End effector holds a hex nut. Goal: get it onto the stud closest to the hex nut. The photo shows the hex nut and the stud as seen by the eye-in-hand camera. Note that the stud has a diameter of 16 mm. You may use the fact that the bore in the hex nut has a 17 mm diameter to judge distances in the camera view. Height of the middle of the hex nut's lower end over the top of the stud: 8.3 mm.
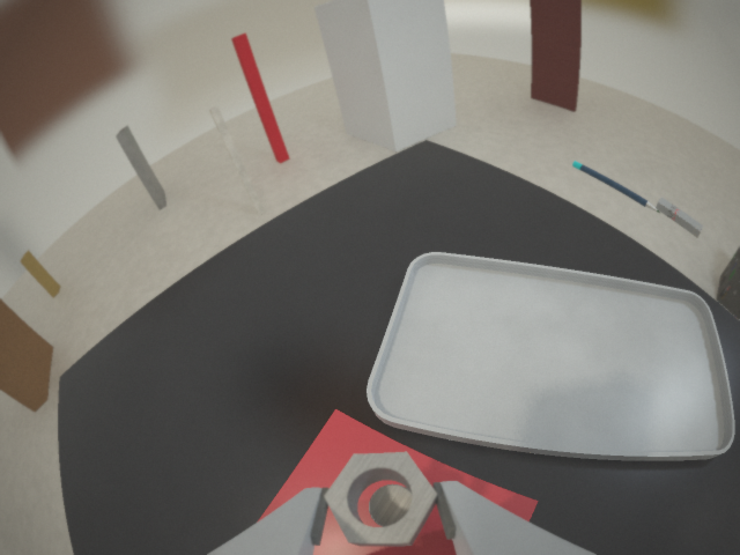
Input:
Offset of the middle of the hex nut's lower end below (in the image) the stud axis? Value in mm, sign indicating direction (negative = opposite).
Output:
0.0
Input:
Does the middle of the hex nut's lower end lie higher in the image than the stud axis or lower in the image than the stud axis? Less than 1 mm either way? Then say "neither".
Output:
neither
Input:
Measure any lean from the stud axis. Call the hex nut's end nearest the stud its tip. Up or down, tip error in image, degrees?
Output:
Down 9°
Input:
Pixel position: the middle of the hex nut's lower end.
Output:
(385, 506)
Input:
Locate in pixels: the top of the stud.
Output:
(392, 506)
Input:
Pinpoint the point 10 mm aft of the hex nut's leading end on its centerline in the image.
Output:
(381, 499)
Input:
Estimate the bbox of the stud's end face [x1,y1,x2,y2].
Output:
[369, 485, 414, 527]
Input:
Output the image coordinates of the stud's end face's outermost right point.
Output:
(415, 505)
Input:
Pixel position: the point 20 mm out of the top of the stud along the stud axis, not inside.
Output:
(383, 505)
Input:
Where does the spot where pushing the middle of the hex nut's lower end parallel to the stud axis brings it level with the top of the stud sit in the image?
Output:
(389, 506)
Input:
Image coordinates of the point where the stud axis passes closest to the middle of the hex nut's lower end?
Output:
(388, 505)
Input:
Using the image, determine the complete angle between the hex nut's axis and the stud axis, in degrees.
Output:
9
